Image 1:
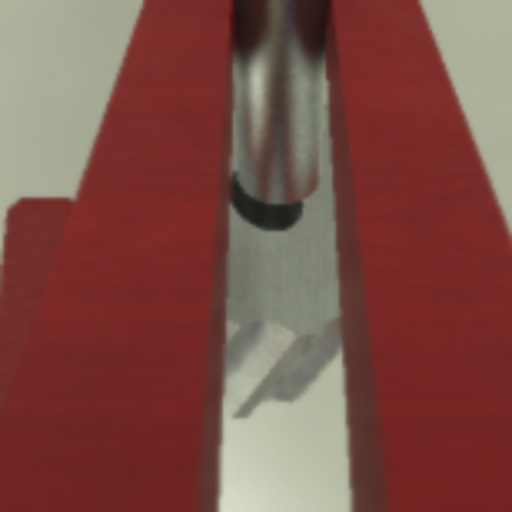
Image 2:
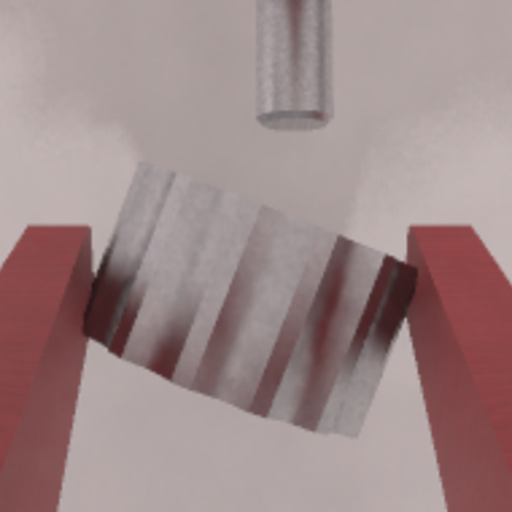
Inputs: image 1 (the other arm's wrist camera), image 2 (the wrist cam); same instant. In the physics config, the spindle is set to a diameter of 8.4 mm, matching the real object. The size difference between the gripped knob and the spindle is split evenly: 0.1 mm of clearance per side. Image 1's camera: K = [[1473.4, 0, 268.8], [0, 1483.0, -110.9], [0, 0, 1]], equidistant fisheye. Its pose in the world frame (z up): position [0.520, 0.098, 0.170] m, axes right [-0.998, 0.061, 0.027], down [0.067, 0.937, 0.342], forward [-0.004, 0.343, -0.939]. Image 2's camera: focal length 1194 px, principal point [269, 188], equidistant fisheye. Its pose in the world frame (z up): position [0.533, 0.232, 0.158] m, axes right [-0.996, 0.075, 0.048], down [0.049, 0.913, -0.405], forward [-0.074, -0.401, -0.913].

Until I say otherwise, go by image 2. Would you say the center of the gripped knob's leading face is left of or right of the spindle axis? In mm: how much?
left, 1.6 mm
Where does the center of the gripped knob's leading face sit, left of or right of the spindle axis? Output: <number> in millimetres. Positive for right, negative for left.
-1.6
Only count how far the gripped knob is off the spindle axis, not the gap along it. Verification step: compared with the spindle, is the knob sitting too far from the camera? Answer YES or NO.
YES
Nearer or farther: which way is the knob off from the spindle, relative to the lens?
Farther
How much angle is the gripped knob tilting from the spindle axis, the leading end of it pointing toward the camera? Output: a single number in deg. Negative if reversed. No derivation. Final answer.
5
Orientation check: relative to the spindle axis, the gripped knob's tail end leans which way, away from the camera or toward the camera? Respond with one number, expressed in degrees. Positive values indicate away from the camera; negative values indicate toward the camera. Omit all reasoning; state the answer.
5
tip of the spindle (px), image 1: [279, 178]
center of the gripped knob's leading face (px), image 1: [265, 197]
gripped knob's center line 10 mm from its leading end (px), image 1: [233, 246]
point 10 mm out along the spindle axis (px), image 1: [279, 244]
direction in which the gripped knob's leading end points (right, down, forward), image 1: [0.37, -0.69, -0.62]
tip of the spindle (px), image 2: [295, 124]
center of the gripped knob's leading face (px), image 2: [281, 216]
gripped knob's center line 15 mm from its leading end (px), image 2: [231, 342]
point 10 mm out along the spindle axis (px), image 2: [296, 217]
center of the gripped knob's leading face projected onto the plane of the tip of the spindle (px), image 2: [280, 135]
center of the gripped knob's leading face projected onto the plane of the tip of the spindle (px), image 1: [265, 136]
